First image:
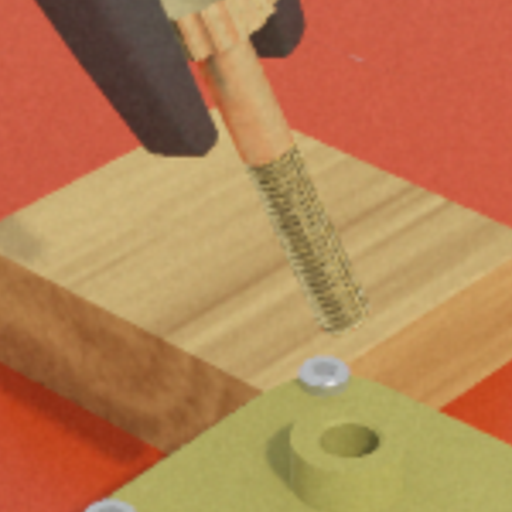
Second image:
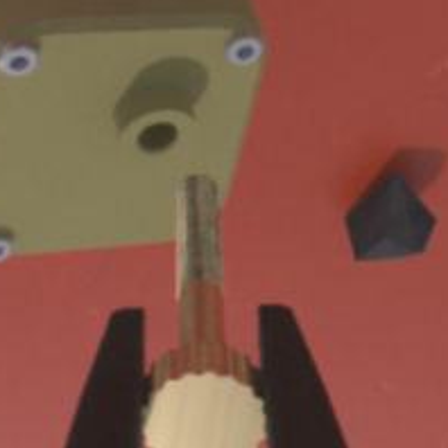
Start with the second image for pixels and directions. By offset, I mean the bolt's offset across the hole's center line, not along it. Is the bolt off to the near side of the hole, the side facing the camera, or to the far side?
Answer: near
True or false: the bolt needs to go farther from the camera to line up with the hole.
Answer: True
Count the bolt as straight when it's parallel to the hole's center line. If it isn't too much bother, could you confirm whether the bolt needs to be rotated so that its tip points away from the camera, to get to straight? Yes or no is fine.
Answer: No
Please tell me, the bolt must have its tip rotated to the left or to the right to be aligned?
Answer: To the left.
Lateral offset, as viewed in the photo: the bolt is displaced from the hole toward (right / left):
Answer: Right
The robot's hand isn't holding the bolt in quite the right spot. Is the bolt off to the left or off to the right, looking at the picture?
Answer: It's off to the right.
